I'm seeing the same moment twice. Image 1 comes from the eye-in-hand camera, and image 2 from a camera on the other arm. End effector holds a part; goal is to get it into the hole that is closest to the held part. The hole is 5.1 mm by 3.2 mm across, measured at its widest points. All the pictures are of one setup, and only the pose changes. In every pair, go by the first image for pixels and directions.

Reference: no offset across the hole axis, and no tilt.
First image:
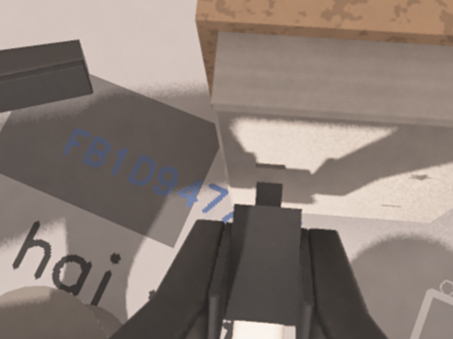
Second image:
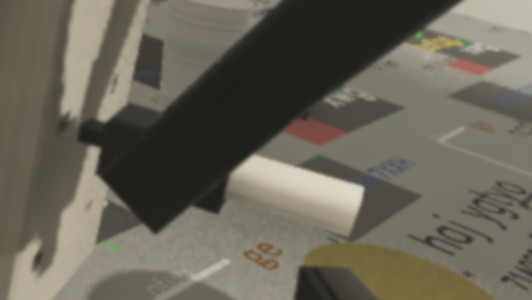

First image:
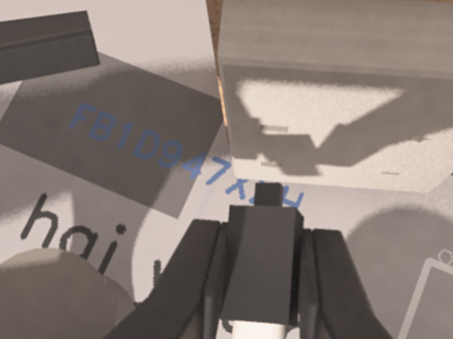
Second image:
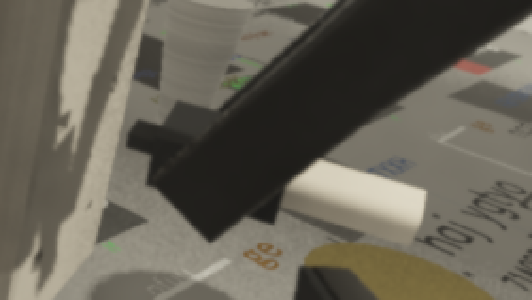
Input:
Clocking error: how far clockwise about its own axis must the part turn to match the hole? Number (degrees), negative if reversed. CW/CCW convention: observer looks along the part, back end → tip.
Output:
13.2
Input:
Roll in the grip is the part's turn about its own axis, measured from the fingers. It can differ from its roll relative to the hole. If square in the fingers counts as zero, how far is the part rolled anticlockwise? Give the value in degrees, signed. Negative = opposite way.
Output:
13.2
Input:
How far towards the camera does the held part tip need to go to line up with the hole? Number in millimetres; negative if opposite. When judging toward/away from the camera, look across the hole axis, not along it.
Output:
-2
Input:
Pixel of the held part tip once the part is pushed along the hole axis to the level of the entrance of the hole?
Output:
(274, 125)

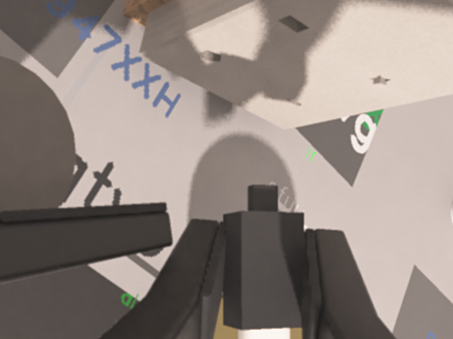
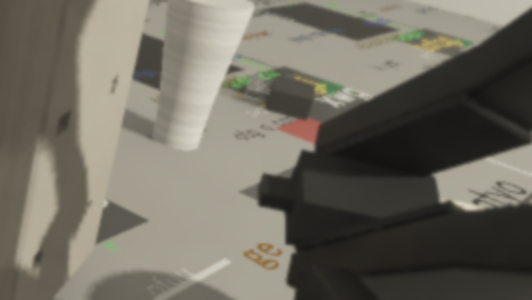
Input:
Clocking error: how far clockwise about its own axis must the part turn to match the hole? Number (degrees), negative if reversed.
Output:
19.0
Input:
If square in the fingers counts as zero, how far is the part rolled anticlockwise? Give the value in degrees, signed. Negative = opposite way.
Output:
-23.6
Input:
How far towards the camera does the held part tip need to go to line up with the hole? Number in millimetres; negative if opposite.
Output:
1
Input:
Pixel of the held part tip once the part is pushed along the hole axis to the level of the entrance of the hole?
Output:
(291, 27)

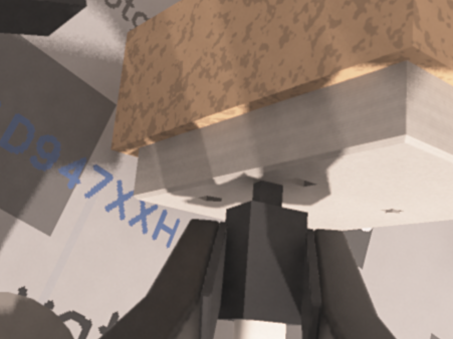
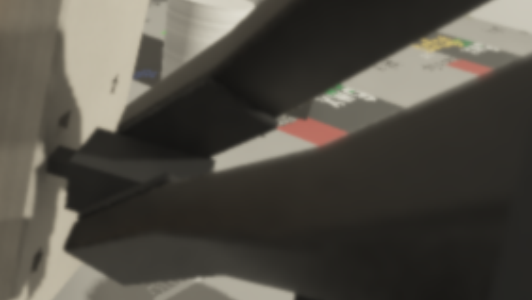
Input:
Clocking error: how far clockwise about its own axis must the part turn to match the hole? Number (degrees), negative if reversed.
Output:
11.1
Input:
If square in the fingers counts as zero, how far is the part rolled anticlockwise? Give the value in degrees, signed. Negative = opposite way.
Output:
-31.2
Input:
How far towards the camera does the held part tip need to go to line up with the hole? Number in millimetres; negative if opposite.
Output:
2
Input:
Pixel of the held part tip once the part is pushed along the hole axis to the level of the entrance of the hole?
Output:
(268, 182)
